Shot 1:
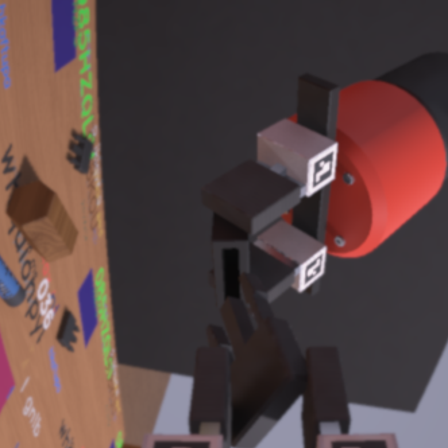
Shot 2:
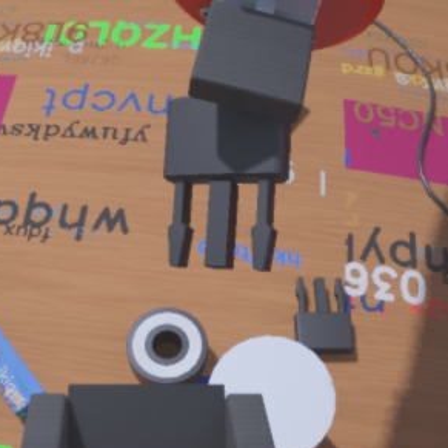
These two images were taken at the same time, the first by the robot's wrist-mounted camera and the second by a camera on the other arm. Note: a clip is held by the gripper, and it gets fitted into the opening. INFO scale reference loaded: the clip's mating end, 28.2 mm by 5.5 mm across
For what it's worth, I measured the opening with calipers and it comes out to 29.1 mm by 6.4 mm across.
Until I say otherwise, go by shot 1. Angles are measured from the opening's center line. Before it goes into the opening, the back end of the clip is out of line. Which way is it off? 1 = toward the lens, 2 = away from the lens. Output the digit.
1
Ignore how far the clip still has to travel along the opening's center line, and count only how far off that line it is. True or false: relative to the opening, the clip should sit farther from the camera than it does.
True
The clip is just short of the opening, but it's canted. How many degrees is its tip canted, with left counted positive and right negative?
+15°
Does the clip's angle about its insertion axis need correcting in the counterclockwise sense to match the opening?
Yes.
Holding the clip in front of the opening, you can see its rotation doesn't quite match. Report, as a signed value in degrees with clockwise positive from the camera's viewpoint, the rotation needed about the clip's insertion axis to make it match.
-31 degrees
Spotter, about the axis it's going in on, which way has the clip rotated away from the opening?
Clockwise
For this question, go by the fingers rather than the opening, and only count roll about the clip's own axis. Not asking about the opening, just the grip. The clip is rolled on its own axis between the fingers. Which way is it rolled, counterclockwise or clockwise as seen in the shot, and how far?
Clockwise, 30°
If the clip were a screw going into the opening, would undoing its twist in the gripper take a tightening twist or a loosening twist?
It would take a loosening twist of 30 degrees.
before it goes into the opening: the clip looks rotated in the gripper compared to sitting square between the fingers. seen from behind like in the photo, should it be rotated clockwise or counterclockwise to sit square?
counterclockwise
